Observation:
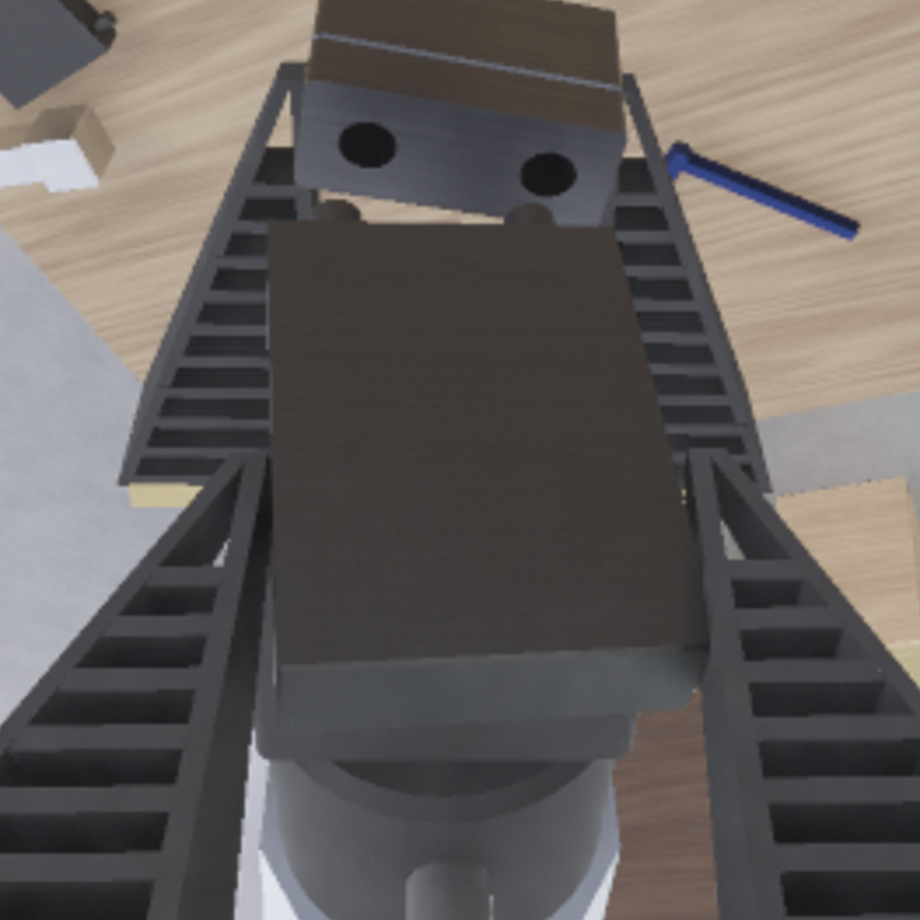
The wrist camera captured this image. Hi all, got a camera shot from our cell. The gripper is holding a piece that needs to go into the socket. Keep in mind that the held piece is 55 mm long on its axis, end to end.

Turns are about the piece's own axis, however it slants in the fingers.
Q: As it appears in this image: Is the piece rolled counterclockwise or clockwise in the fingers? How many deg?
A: clockwise, 9°
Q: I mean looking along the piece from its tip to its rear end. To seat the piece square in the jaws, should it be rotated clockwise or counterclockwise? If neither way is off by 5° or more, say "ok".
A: clockwise
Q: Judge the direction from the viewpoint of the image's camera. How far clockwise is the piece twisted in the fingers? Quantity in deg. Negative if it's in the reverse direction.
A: 9
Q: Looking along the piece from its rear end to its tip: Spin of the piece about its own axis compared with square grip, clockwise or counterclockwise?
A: clockwise
